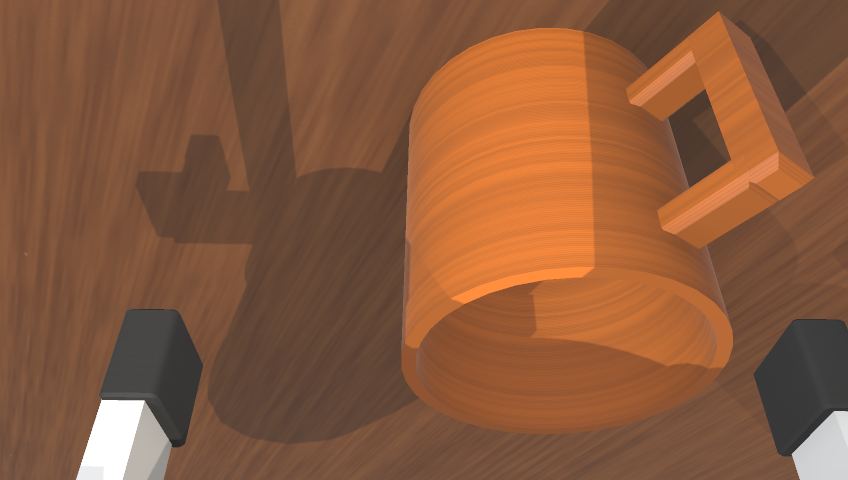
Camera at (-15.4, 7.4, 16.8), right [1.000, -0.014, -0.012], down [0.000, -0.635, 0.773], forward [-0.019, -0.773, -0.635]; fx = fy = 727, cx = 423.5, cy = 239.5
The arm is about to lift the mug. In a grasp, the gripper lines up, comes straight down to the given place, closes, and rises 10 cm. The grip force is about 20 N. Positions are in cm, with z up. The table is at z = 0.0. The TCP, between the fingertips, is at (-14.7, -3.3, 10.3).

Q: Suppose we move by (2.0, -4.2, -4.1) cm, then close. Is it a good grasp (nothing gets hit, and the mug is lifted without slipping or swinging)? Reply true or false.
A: true

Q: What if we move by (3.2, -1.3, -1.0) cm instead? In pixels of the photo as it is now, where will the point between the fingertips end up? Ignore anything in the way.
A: (643, 335)

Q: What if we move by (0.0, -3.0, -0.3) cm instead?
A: (474, 406)
